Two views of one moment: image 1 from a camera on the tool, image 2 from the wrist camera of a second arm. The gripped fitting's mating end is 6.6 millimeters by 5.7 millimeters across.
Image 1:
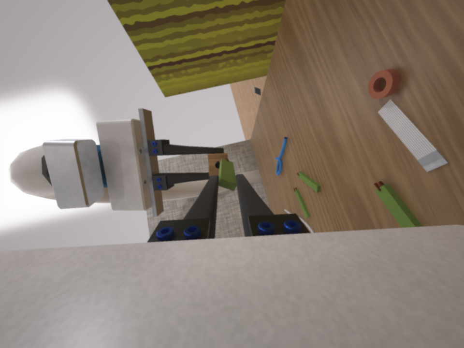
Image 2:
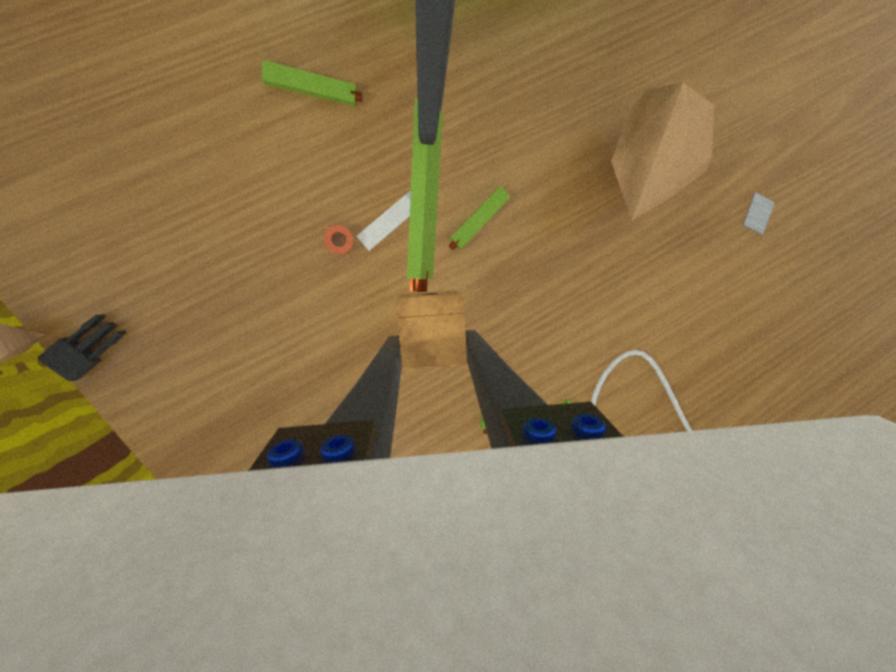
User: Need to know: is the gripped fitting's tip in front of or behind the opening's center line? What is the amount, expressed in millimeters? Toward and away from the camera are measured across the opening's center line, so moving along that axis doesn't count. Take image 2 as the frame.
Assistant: 8.6 mm behind
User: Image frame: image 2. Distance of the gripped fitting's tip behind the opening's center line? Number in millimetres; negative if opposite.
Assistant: +8.6
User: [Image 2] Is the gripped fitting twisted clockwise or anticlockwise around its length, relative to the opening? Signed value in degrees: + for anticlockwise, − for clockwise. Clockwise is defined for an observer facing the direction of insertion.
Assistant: -24
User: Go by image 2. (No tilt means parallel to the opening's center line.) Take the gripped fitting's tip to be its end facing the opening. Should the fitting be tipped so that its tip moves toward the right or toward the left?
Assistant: Its tip should move toward the right.
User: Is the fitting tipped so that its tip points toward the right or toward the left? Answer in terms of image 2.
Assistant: Its tip points toward the left.
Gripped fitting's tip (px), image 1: [226, 161]
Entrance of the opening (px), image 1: [218, 165]
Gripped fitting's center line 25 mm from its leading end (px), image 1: [226, 168]
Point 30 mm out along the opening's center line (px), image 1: [216, 170]
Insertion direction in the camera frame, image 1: [-0.04, -0.19, 0.98]
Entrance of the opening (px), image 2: [429, 294]
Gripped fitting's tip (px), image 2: [419, 291]
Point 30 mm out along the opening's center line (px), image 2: [422, 204]
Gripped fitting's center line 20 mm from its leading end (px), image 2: [422, 236]
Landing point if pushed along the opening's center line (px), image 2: [419, 292]
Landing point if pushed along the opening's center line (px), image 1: [226, 161]
